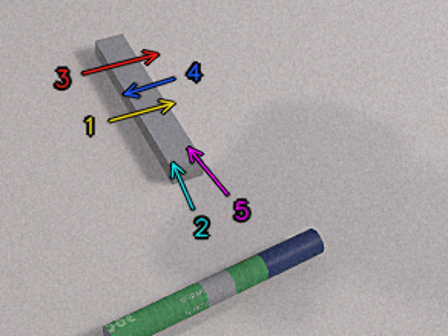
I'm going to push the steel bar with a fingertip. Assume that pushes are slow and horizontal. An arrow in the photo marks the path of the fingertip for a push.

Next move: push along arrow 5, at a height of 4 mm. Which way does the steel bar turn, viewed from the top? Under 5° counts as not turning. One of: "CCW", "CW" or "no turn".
no turn
